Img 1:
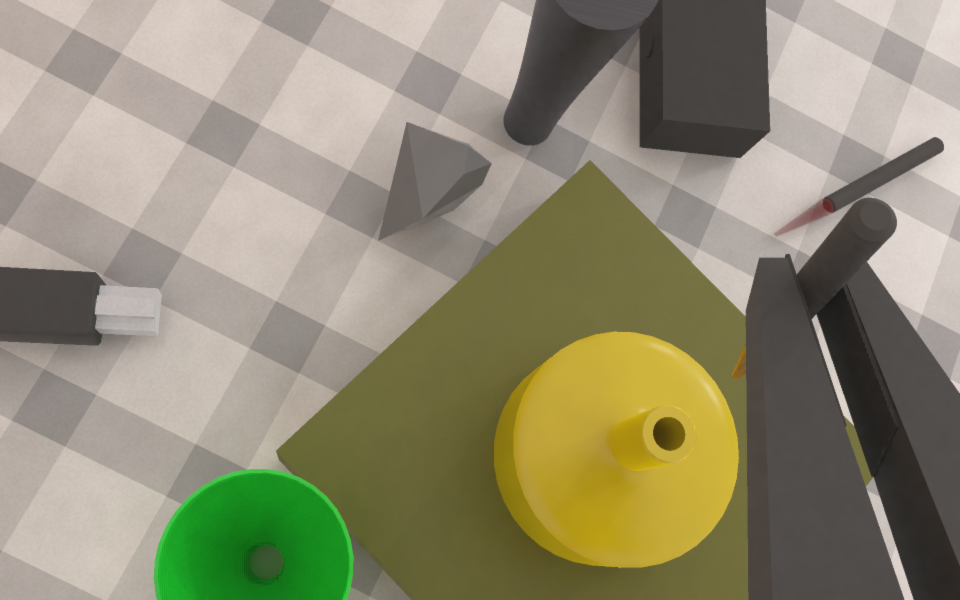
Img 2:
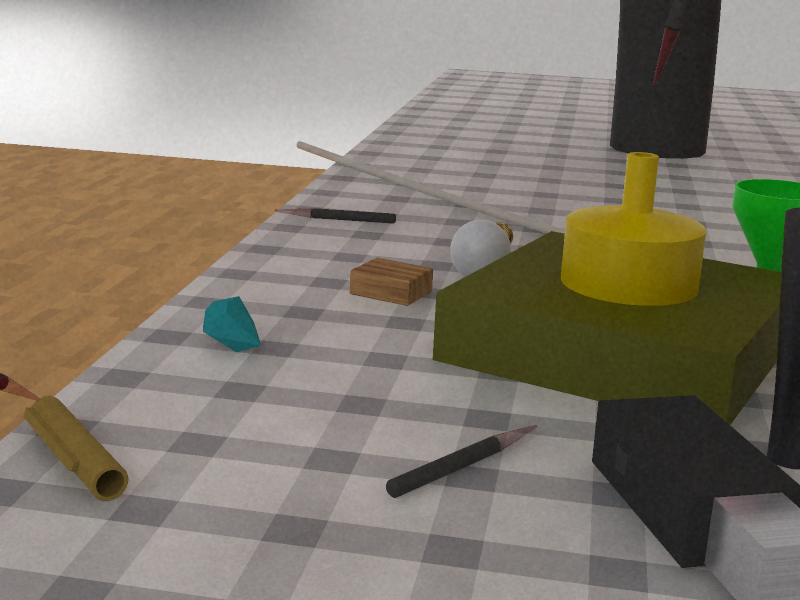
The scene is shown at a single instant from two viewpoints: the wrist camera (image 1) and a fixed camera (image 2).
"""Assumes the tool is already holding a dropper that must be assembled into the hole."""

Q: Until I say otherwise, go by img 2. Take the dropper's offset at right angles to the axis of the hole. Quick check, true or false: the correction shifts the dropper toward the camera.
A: False
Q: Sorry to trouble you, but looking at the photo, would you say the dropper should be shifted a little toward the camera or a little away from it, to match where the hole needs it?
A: away
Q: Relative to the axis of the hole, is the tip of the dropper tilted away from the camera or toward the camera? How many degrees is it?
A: Away, 1 deg
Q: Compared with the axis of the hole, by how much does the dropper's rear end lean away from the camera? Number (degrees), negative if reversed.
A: -1
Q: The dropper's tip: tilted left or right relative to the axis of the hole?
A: Left
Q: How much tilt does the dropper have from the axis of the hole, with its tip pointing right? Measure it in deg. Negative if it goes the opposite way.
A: -12
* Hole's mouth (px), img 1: (669, 433)
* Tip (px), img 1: (734, 376)
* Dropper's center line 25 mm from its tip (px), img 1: (772, 333)
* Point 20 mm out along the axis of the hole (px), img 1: (706, 422)
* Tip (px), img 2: (654, 84)
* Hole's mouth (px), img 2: (643, 154)
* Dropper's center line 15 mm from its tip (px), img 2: (667, 45)
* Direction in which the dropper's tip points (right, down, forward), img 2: [-0.23, 0.90, 0.36]
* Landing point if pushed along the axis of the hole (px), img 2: (646, 158)
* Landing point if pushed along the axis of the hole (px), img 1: (679, 398)
